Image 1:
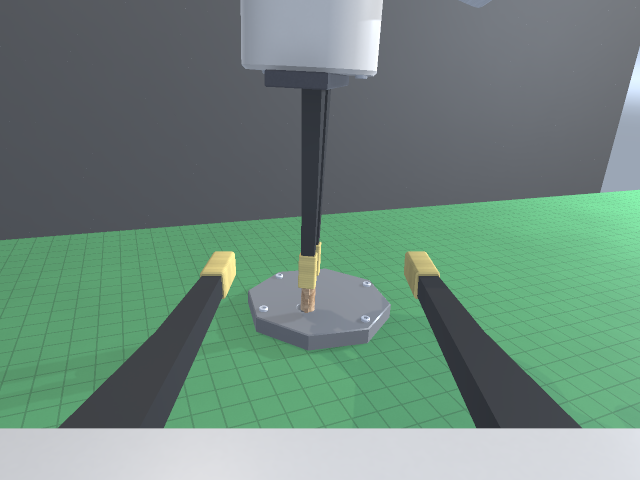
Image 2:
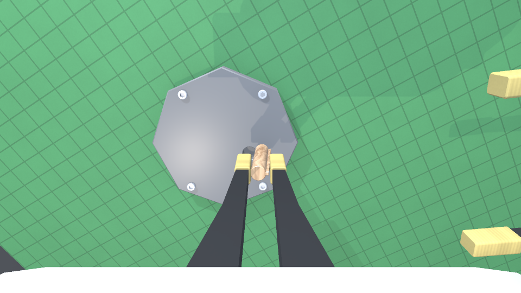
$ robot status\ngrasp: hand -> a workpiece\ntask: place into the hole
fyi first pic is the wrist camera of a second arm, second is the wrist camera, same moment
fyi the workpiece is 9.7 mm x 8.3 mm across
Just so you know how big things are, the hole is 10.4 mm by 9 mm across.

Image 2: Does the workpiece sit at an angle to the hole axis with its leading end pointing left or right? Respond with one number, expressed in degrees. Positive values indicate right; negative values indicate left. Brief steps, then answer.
Leading end at (262, 150)
30 mm back along its center line: (258, 169)
If it were straight, that would be at (262, 169)
The difference has a component of 3.4 px left
At about 1.88 px/mm, that's 3.4 / 1.88 = 1.8 mm
Its back end leans asin(1.8 / 30) = 3° that way, so its leading end points right
=> 3

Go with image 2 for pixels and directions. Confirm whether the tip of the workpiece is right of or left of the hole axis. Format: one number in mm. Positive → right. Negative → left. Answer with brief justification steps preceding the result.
Leading end at (262, 150), hole at (249, 153)
Gap along the axis ≈ 3.1 mm
Pushed straight in, it lands at (262, 148)
Its miss has a component of 12.2 px right
Scale that way ≈ 1.56 px/mm
Offset = 12.2 / 1.56 = 7.8 mm
=> 7.8

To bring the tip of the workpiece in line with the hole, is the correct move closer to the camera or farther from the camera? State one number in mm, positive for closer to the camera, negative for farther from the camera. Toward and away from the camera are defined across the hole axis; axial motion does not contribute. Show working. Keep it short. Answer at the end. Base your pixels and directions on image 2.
Image 2: leading end at (262, 150), hole at (249, 153)
Image 1: leading end at (307, 309), hole at (303, 306)
Let g be the gap along the axis, d the offset away from image 2's camera, and s the offset to the right in image 2
s ≈ 7.8 mm
In image 2 it looks -2.7 mm out along the axis: 0.35 g + 0.93 d - 0.06 s = -2.7
In image 1 it looks -1.3 mm out along the axis: 0.88 g + 0.09 d - 0.47 s = -1.3
Solving: g = 3.1 mm, d = -3.5 mm
=> -3.5
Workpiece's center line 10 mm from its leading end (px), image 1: (308, 293)
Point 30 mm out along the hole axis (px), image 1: (305, 262)
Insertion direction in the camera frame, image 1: [-0.05, 0.94, 0.34]
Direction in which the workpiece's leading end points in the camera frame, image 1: [-0.05, 0.96, 0.29]
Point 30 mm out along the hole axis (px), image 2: (247, 172)
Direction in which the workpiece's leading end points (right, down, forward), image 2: [0.06, -0.33, 0.94]
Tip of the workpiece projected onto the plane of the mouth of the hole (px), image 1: (307, 313)
